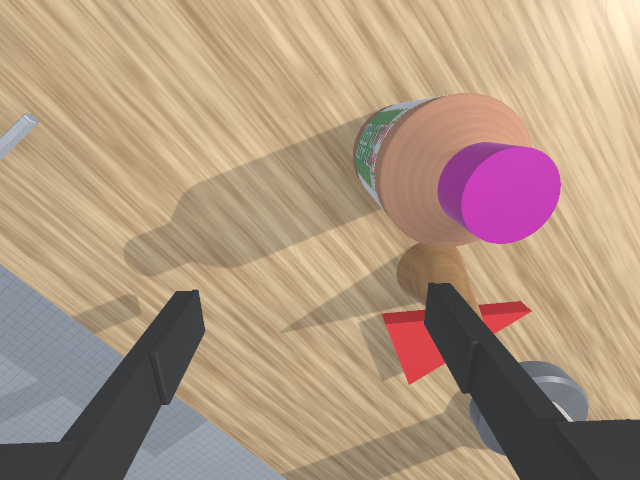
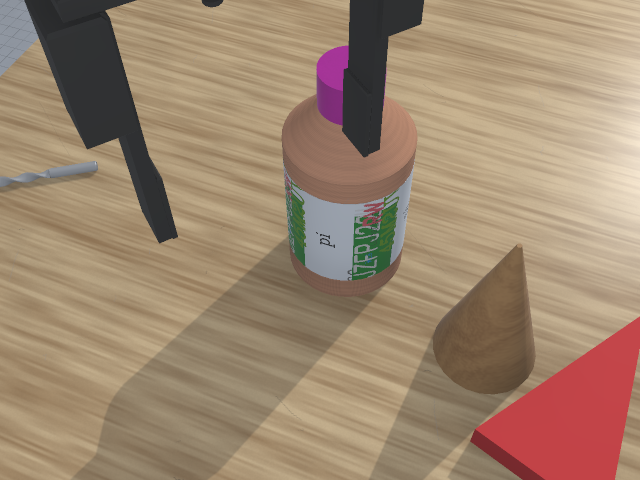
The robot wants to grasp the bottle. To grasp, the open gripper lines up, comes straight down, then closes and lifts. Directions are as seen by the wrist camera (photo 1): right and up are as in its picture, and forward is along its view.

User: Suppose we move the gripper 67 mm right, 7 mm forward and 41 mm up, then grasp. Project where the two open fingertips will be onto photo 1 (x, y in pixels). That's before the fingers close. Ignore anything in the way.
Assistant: (405, 186) and (612, 181)

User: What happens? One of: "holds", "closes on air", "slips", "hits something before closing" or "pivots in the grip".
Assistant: holds

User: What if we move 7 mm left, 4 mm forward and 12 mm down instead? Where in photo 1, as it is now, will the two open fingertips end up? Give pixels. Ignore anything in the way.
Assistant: (186, 344) and (402, 337)

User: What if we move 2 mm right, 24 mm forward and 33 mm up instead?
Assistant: (229, 214) and (410, 210)

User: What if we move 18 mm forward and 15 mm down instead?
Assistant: (219, 338) and (410, 332)

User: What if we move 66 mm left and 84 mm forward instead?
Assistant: (141, 278) and (266, 275)

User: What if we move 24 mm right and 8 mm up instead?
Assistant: (276, 284) and (498, 278)

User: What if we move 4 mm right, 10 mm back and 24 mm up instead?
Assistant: (204, 236) and (452, 229)

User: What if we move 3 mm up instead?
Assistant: (202, 302) and (425, 295)

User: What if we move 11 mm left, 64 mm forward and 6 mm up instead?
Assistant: (225, 271) and (363, 267)
